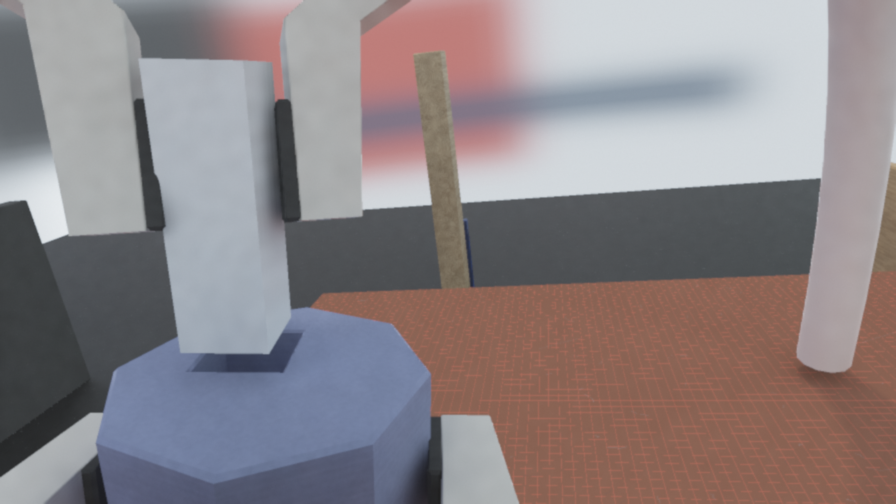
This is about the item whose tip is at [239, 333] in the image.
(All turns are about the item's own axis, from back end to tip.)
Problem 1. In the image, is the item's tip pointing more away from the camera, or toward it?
away
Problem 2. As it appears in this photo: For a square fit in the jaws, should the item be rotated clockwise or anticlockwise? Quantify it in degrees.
anticlockwise, 19°
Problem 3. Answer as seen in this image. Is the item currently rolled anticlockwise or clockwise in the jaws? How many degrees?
clockwise, 19°
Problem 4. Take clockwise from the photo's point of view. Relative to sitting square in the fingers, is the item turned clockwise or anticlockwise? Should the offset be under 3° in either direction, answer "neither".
clockwise
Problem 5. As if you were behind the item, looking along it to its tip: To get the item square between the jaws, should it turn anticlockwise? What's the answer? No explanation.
yes
